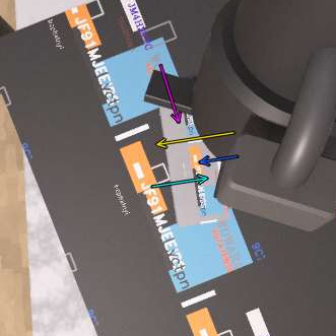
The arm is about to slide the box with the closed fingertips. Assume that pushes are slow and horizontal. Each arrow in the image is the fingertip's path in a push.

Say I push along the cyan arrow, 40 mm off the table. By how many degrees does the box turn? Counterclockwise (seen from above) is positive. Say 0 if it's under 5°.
36
